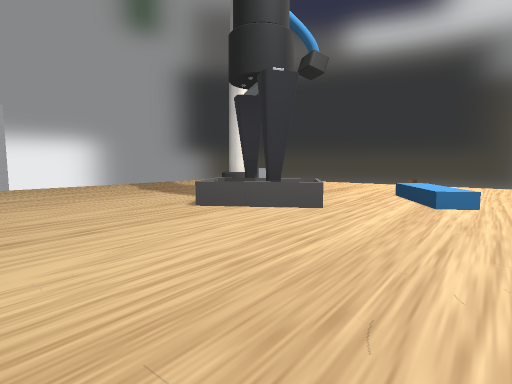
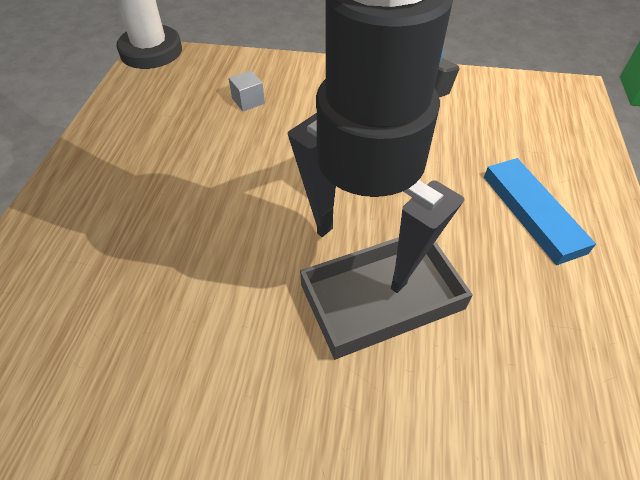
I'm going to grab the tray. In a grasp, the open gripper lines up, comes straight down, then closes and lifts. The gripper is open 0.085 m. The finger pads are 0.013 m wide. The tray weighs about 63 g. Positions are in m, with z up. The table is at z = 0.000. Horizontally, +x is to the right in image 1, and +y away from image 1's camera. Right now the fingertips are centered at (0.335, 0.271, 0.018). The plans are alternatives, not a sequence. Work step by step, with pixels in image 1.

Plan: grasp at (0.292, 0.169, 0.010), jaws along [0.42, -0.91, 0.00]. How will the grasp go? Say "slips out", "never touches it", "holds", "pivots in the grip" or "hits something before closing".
Open fingertips: (204, 195) and (232, 206)
Their height above the table: 0.010 m
Way in: a finger hits the tray at (198, 181).
Answer: hits something before closing

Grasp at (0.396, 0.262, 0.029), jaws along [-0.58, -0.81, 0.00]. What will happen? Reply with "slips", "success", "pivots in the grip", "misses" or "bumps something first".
Open fingertips: (293, 177) and (323, 174)
Their height above the table: 0.029 m
Way in: clear.
Between the pads: nothing. They close 0.003 m short of it.
Answer: misses

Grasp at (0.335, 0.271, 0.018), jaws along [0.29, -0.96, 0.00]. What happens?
Open fingertips: (251, 182) and (272, 186)
Their height above the table: 0.018 m
Way in: clear.
The fingers overlap it by 0.008 m from their tips.
Width at the pads: 0.010 m
Once gripped, the pads press on it head-on.
Weight: about 63 g
Center of mass: (261, 194), 0.040 m horizontally from the middle of where it's gripped
The pads can hold that.
Answer: It's held firmly, and lifts cleanly.

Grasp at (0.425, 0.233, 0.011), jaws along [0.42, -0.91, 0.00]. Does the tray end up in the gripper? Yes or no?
Open fingertips: (316, 189) and (366, 195)
Their height above the table: 0.011 m
Way in: clear.
The fingers overlap it by 0.014 m from their tips.
They only catch its edge, so the first finger pushes it aside.
Answer: No
